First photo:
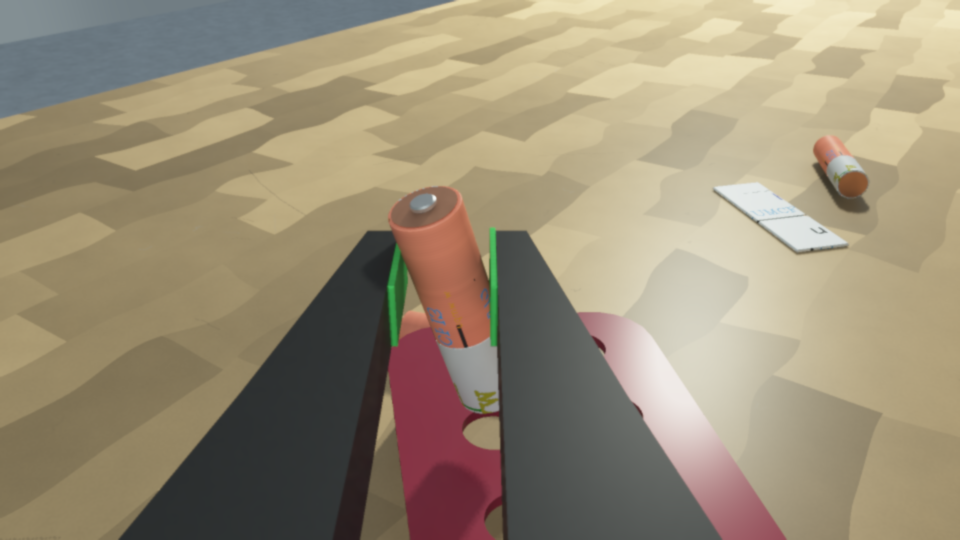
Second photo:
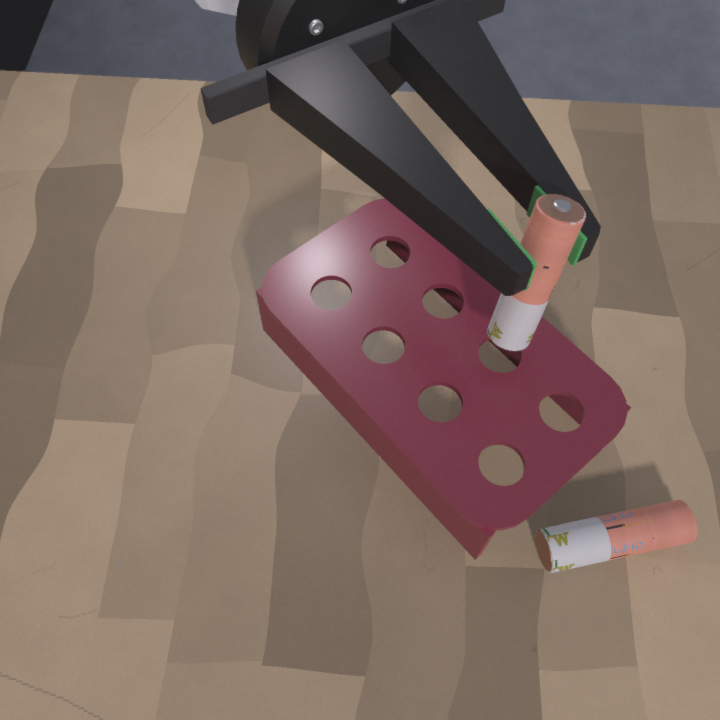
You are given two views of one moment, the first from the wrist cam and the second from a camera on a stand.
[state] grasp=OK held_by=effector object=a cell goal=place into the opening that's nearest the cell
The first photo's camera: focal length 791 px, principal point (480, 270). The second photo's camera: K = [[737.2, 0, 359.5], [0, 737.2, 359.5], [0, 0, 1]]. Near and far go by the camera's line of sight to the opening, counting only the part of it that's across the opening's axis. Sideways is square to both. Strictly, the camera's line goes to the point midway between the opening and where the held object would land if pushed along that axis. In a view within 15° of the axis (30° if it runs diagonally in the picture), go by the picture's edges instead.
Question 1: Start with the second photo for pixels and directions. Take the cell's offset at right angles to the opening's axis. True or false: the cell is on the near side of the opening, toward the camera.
False
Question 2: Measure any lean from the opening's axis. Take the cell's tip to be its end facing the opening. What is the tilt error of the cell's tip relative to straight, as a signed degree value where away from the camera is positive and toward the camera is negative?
-17°
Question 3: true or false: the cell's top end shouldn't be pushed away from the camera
true
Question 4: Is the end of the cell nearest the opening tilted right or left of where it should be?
left
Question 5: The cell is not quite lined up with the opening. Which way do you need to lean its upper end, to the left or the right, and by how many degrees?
To the left, 2°
